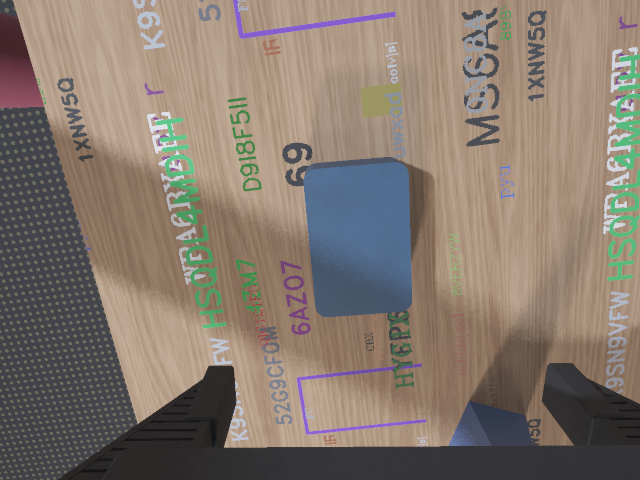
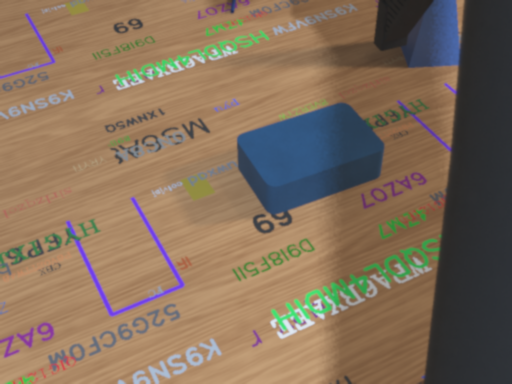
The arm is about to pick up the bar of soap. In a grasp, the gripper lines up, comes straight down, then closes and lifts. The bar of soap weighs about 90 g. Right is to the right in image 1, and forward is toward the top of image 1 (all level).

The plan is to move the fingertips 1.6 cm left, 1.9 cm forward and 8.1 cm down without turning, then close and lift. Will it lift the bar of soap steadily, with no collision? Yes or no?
No

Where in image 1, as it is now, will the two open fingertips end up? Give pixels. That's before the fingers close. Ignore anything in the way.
(231, 253) and (438, 251)
